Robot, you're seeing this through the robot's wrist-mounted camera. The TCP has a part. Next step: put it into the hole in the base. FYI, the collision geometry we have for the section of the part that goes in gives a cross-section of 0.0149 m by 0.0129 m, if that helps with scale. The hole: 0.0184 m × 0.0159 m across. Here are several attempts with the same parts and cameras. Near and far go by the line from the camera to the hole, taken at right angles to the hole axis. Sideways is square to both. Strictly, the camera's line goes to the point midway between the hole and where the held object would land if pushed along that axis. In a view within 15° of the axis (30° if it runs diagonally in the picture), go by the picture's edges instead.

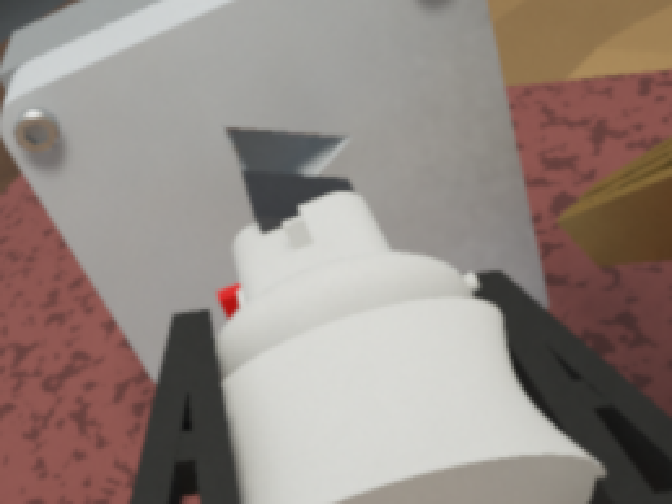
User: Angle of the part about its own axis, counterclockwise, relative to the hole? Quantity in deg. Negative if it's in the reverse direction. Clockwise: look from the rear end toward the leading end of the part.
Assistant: 0
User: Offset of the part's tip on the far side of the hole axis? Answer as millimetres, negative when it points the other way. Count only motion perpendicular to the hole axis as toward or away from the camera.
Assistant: -1
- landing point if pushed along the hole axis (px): (275, 162)

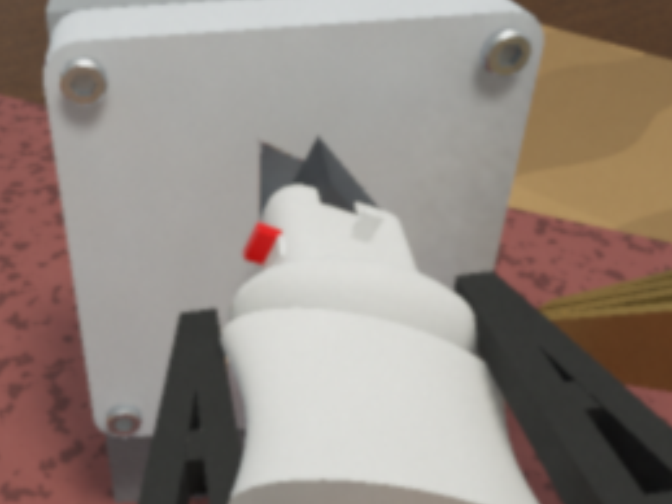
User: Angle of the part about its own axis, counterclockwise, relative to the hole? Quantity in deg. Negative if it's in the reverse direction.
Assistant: -22
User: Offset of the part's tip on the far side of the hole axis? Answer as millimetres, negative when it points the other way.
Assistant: -6
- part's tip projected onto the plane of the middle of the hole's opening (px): (307, 153)

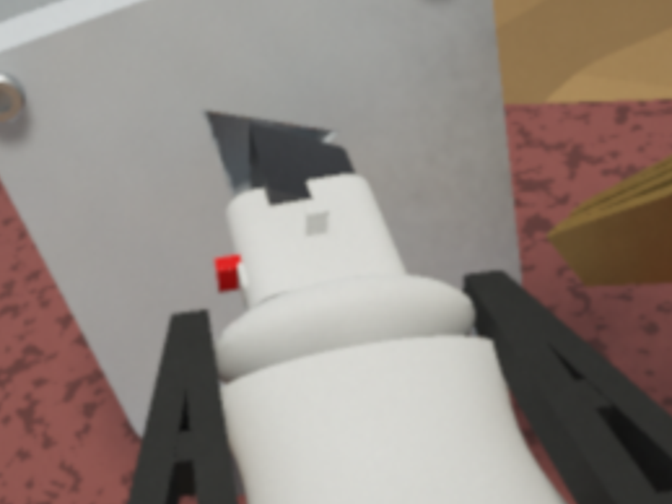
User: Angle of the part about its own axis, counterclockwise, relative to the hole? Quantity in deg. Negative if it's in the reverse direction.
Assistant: -11
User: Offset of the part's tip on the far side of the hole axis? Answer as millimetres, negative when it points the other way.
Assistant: -2
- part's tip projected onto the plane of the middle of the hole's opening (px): (273, 137)

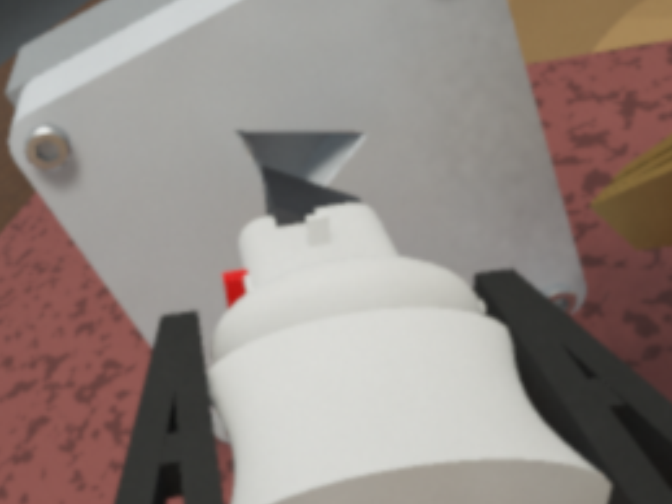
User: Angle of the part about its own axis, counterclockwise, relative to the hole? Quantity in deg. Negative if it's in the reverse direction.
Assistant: -18
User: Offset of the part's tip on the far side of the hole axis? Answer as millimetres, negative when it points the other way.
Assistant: +1
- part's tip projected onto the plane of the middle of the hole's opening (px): (285, 176)
